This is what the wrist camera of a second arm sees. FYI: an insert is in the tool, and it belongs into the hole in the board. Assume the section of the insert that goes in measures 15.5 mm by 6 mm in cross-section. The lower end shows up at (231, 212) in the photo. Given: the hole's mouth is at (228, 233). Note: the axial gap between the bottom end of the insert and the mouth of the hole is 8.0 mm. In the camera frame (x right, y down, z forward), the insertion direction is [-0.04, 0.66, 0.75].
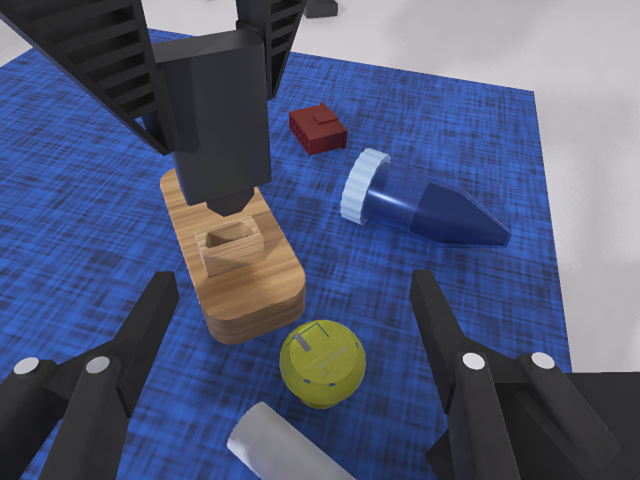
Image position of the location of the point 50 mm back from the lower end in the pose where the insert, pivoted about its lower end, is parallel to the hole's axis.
(207, 64)
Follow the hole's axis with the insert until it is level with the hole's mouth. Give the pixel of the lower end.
(234, 228)
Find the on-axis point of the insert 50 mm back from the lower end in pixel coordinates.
(207, 64)
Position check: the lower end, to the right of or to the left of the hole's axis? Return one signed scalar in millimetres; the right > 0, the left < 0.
2.3
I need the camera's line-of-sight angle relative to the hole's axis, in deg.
43°
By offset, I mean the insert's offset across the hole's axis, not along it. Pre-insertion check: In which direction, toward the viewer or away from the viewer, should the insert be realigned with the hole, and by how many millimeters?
Toward the viewer, 1.8 mm
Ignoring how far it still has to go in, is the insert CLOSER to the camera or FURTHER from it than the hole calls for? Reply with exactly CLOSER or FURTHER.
FURTHER
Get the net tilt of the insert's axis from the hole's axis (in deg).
0°
